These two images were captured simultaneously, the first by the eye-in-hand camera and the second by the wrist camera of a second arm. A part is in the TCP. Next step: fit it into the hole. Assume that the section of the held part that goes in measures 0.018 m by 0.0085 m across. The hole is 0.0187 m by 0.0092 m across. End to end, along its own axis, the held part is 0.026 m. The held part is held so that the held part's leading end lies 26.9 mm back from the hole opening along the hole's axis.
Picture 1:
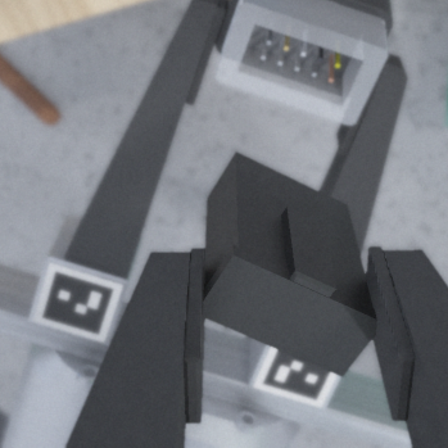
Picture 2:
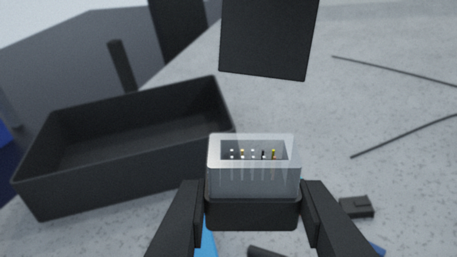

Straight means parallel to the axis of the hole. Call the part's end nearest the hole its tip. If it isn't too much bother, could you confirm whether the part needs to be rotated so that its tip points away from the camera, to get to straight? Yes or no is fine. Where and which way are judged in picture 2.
Yes

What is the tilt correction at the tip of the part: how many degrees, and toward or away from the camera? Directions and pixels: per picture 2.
9.3° away from the camera

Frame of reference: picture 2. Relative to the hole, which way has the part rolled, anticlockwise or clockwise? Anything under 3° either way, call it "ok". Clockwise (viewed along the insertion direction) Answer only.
Clockwise

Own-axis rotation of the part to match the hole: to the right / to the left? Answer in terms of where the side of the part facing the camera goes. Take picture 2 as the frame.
Right

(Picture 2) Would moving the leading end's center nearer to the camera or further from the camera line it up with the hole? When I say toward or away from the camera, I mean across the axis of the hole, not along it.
Further

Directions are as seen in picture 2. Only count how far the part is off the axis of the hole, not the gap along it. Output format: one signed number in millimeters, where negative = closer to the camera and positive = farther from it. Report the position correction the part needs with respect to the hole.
7.0

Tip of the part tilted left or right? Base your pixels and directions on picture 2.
Left

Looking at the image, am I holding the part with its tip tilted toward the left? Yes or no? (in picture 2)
Yes

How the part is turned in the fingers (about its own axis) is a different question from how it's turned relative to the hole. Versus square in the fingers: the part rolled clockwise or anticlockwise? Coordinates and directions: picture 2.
Clockwise

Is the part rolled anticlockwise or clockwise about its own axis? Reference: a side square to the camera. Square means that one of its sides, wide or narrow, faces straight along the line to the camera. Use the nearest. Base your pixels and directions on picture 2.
Clockwise

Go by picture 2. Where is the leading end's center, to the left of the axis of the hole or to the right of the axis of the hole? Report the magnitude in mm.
Right, 1.1 mm

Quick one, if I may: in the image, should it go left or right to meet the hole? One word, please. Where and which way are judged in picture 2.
left
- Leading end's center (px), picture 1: (277,200)
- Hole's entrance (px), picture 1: (299,66)
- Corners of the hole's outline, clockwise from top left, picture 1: (254,24), (363,61), (342,106), (237,71)
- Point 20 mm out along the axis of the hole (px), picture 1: (294,133)
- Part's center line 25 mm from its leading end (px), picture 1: (290,315)
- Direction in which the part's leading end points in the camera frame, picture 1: [-0.02, -0.42, 0.91]
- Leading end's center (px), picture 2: (262,72)
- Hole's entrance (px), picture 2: (253,149)
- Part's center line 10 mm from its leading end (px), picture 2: (268,24)
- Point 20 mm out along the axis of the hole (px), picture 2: (256,85)
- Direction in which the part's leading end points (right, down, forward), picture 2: [-0.08, 0.91, 0.42]
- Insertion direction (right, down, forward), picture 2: [0.00, 0.83, 0.55]
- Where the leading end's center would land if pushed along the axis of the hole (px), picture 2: (256,166)
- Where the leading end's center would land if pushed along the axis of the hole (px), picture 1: (287,101)

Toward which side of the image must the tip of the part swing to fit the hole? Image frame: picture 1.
Right
